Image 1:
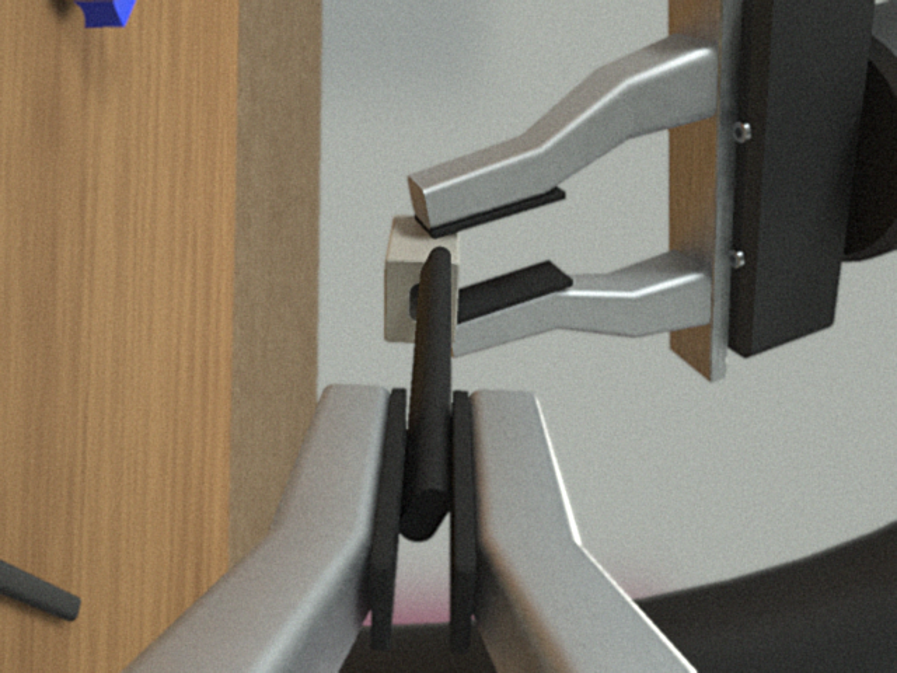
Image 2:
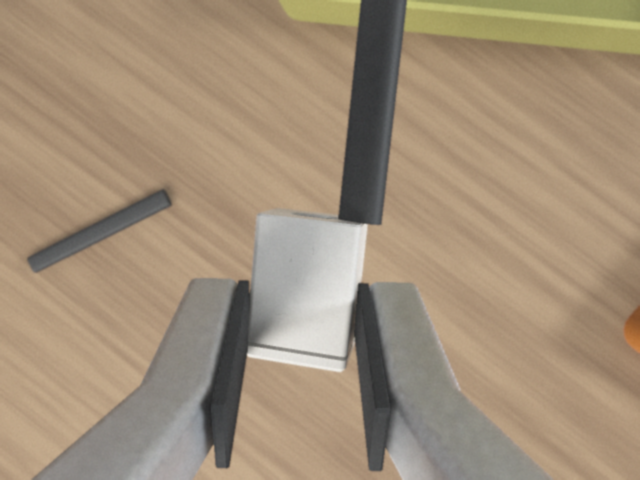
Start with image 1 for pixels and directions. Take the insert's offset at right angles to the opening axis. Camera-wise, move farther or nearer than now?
Farther
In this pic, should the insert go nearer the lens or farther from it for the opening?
Farther
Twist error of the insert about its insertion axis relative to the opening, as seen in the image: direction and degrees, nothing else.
clockwise 24°
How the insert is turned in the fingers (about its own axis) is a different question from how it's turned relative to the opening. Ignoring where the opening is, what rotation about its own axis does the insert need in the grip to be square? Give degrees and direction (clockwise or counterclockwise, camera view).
24° counterclockwise
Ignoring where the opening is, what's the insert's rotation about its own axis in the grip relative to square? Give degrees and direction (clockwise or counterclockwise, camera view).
24° clockwise
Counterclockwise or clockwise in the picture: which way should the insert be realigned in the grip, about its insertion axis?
counterclockwise
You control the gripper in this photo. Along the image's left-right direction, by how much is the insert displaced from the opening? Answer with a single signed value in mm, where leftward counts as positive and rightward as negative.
-2.7 mm
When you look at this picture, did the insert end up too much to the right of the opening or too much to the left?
right
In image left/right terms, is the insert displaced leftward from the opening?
No
